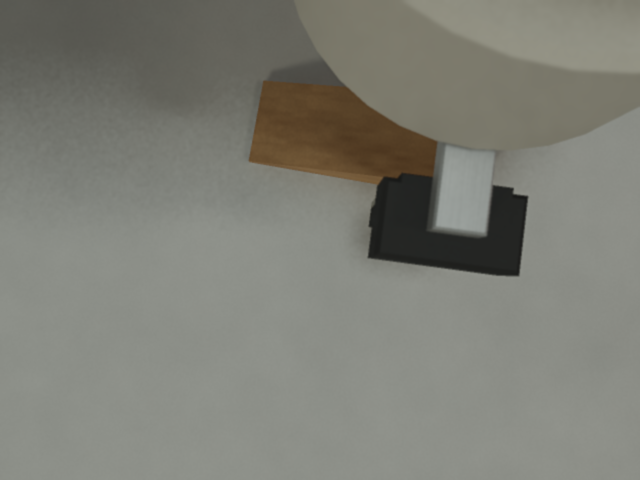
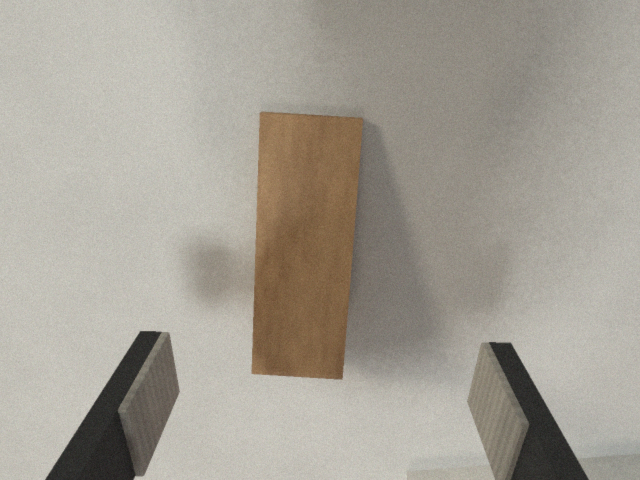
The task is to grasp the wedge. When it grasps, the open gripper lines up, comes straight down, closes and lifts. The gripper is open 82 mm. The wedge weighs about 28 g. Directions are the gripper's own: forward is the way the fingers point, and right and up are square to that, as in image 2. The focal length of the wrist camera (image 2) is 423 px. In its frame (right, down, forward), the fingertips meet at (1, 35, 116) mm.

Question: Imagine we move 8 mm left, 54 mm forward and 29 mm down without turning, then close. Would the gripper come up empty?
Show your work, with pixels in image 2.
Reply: Open fingertips: (207, 324) and (402, 330)
Their height above the table: 3 mm
Way in: clear.
The fingers overlap it by 24 mm from their tips.
Width at the pads: 33 mm
Once gripped, the pads press on it head-on.
Weight: about 28 g
Center of mass: (303, 276), 29 mm horizontally from the middle of where it's gripped
The pads can hold that.
Answer: No

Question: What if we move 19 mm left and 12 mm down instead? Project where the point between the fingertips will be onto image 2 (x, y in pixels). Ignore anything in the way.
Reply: (256, 397)

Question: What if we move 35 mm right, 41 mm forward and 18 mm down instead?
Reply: (416, 329)

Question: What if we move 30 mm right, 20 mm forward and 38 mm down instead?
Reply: (407, 411)
